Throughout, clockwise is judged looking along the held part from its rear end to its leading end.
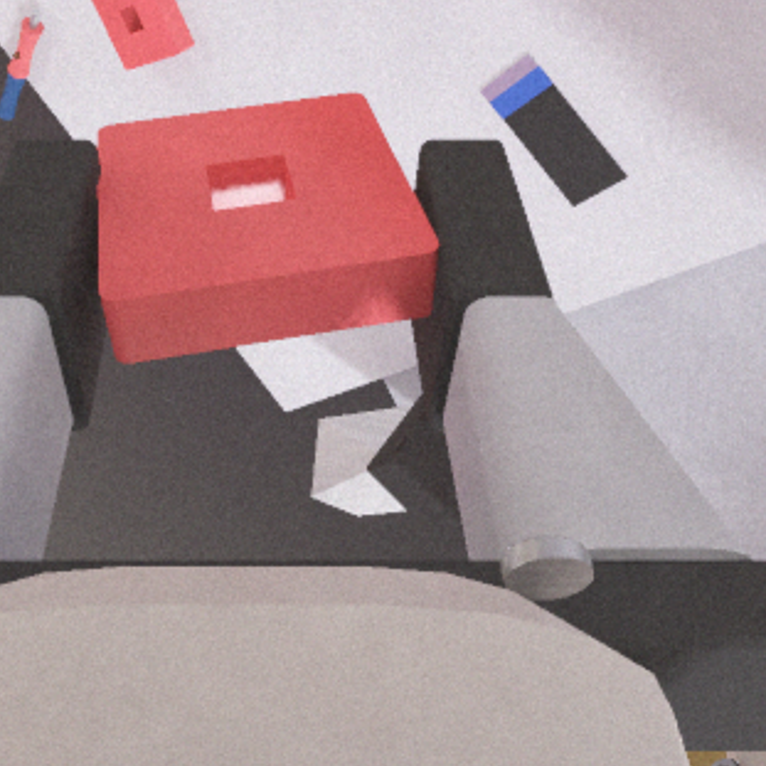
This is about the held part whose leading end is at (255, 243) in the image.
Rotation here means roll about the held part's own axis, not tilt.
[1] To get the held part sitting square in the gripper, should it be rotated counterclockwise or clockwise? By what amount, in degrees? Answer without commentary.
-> Clockwise, 9°
